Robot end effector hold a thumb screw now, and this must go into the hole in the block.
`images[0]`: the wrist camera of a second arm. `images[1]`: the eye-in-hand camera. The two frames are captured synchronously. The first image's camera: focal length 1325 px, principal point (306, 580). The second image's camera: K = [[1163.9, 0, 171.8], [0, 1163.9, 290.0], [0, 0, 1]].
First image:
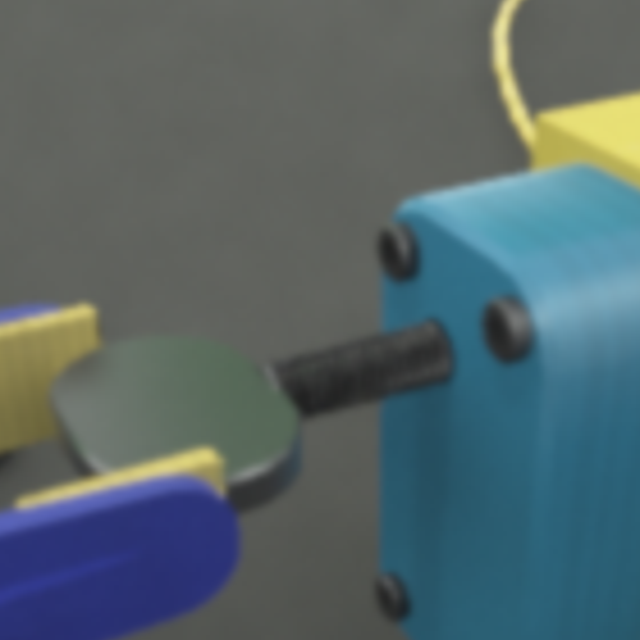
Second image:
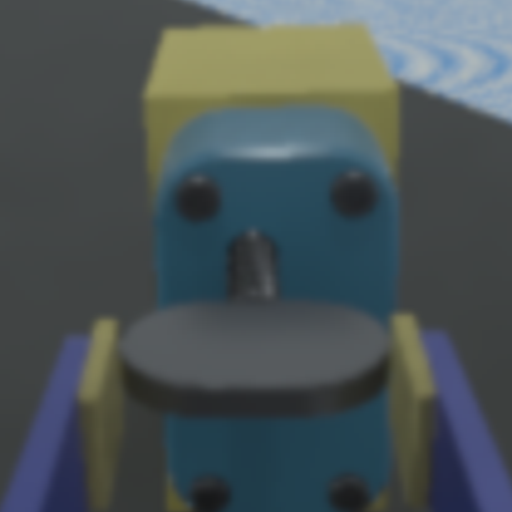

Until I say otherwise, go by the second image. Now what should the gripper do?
It's lined up and straight, so push it straight in.
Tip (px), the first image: (436, 352)
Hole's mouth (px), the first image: (437, 351)
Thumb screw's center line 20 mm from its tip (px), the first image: (239, 404)
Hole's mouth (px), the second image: (252, 255)
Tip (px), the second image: (252, 256)
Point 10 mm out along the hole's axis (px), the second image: (252, 289)
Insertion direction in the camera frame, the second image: [0.06, -0.40, 0.91]
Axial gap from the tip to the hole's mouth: 0.01 cm
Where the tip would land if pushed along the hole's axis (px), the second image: (252, 255)
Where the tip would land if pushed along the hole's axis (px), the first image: (437, 351)
